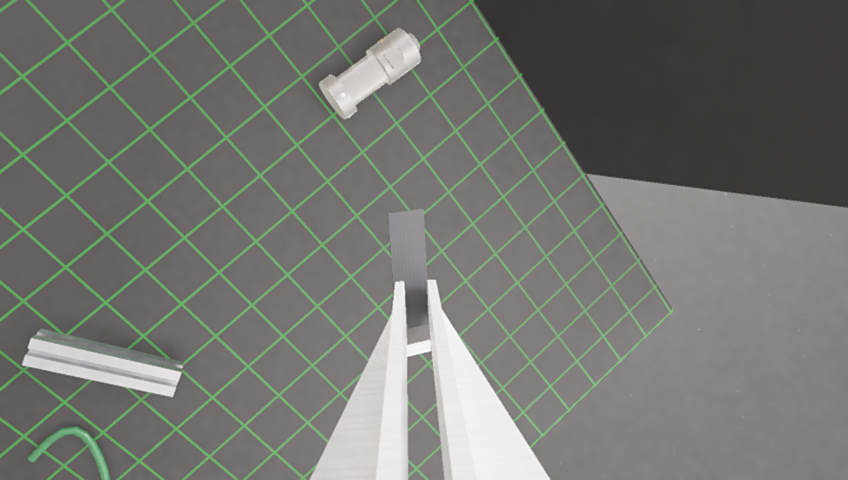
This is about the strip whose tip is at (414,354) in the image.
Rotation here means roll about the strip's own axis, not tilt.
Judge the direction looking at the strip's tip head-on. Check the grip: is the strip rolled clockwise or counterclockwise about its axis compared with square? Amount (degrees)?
clockwise, 22.3°
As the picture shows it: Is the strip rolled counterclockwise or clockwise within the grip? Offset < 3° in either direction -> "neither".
counterclockwise
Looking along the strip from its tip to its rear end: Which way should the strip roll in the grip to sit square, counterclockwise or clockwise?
counterclockwise
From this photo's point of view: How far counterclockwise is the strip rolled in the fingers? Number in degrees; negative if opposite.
22.3
